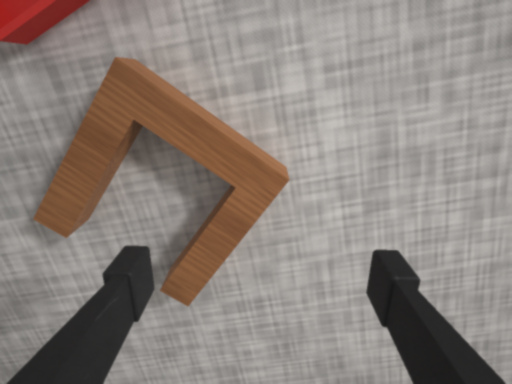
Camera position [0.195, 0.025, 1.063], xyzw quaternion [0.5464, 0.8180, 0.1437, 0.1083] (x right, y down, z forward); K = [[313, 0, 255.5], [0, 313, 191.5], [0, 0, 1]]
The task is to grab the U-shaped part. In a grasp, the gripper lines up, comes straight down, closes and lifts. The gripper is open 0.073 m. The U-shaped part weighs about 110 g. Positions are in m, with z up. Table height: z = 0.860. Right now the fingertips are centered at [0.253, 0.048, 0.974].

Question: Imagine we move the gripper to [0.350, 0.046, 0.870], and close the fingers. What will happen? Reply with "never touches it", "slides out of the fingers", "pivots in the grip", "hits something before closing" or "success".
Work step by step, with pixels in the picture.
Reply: Open fingertips: [160, 287] and [256, 289]
Their height above the table: 0.010 m
Way in: clear.
The fingers overlap it by 0.018 m from their tips.
They meet a corner or a slope.
That's too steep for friction to hold.
Answer: slides out of the fingers
